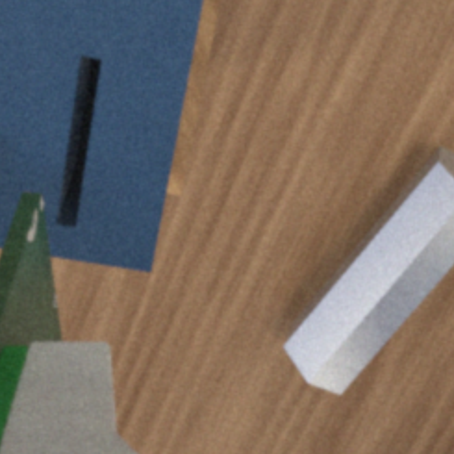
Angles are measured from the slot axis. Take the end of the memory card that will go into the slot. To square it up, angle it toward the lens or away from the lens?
Away from the lens

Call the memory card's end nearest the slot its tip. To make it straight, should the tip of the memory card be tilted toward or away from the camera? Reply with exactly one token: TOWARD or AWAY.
AWAY

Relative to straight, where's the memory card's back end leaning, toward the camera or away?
It's leaning away from the camera.

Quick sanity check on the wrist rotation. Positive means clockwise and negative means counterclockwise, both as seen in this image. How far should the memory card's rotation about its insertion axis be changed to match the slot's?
11°

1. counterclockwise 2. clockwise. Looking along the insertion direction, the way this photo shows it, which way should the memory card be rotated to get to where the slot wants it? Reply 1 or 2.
2

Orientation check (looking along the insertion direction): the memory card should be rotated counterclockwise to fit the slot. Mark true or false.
False

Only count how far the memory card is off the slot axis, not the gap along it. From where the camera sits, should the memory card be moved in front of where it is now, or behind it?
in front

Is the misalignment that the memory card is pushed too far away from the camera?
Yes
